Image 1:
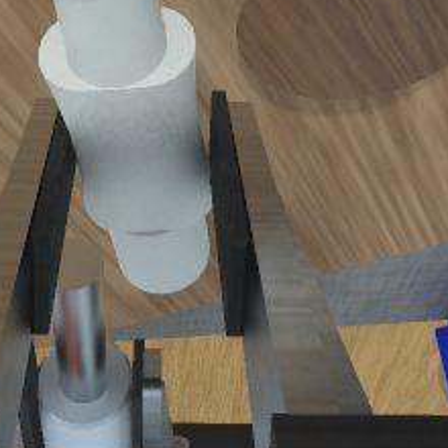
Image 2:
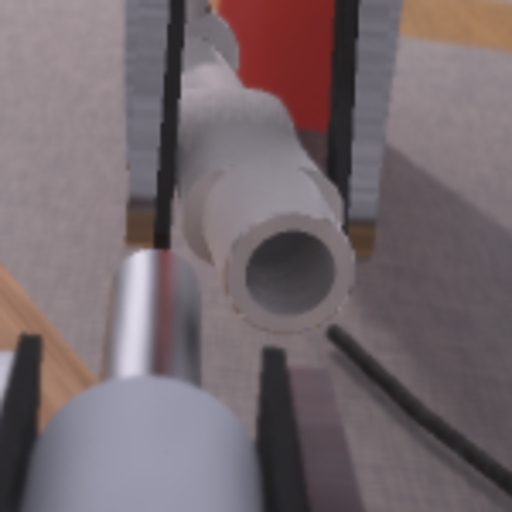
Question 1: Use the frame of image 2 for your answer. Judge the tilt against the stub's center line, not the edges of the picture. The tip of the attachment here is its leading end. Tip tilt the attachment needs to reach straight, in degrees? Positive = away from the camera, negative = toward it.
-2°
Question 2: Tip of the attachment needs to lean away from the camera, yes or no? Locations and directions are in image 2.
No
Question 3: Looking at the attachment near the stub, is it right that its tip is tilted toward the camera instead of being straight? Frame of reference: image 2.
No
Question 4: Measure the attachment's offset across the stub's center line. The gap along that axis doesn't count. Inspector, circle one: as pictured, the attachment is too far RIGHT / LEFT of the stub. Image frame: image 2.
Right
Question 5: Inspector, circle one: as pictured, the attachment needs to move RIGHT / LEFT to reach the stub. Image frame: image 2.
Left
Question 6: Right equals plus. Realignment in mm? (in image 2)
-12.0 mm
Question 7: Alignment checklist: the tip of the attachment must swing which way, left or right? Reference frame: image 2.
left
